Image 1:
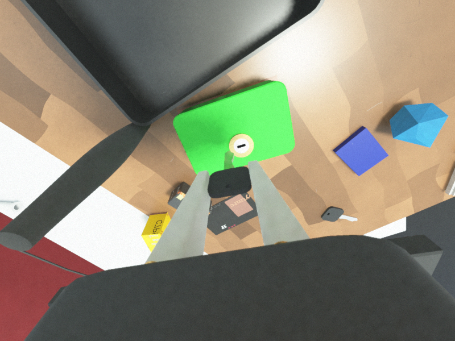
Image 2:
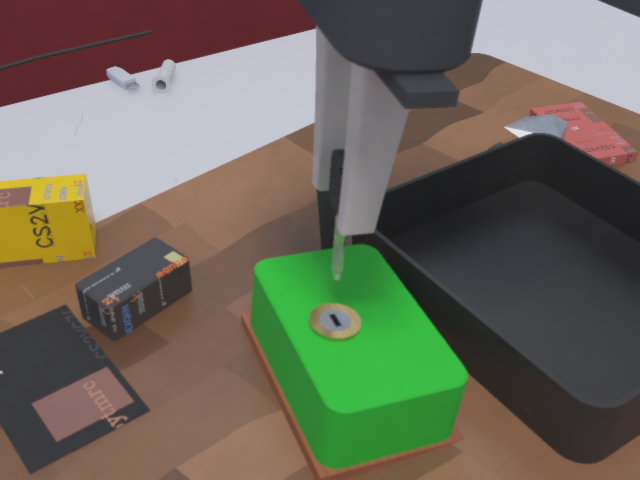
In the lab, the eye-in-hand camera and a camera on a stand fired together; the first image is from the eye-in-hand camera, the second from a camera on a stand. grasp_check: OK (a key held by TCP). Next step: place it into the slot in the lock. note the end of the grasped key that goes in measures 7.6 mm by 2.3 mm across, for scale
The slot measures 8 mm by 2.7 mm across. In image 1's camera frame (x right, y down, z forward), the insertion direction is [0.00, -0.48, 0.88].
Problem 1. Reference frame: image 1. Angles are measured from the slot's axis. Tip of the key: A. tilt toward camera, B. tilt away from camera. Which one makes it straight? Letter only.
B
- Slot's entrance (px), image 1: (241, 146)
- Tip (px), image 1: (229, 151)
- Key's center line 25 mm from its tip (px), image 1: (229, 166)
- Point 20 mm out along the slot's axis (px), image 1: (242, 154)
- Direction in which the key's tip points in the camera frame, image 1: [0.00, -0.52, 0.86]
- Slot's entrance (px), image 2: (335, 320)
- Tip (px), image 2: (336, 278)
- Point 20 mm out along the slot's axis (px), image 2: (340, 283)
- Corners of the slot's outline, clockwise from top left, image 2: (328, 314), (334, 313), (341, 325), (336, 326)
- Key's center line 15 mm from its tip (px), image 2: (338, 249)
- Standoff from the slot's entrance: 0.014 m
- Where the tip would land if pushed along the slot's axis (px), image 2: (332, 303)
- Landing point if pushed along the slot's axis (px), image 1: (229, 146)
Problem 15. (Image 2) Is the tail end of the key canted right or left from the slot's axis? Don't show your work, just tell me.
Left
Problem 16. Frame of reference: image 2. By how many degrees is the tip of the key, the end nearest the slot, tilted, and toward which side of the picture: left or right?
2.7° to the right
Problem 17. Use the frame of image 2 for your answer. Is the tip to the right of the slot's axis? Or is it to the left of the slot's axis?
Left
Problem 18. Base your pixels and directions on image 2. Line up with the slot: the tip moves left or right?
Right
